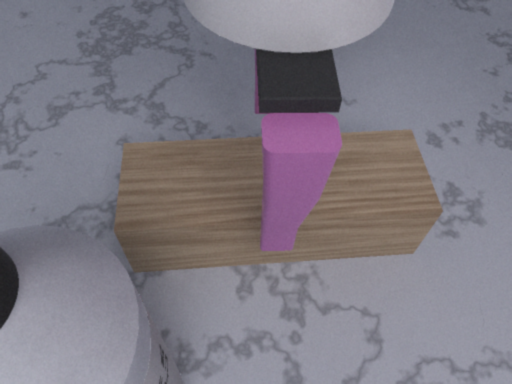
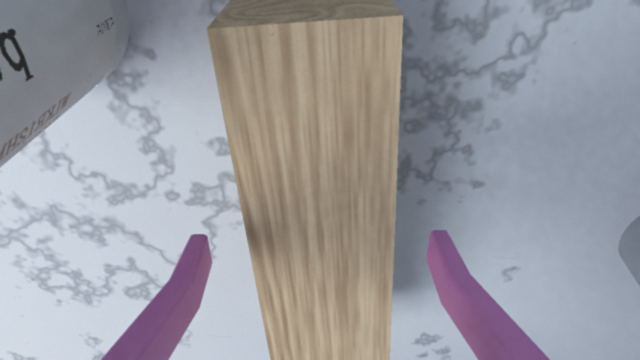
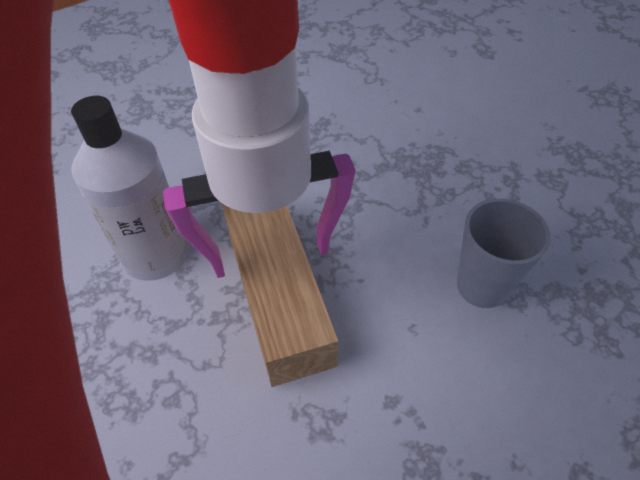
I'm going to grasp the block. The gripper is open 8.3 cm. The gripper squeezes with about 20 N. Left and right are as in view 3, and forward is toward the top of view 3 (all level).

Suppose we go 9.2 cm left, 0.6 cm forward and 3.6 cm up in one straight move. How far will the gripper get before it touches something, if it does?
All the way
